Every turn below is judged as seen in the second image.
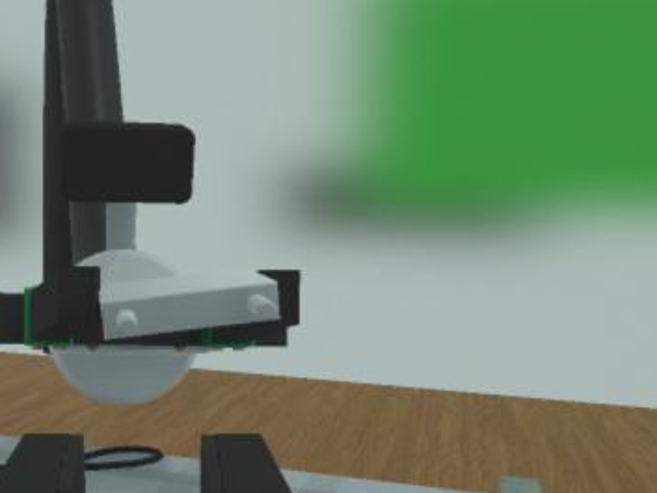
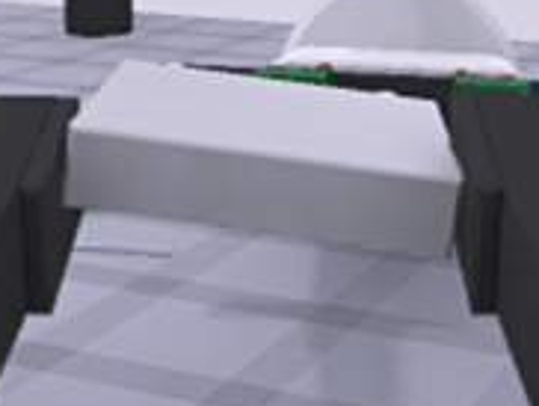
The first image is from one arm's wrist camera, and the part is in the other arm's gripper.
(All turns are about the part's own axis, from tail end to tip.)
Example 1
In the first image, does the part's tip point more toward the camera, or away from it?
toward
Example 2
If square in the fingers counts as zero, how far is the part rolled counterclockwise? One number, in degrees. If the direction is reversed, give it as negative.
-8
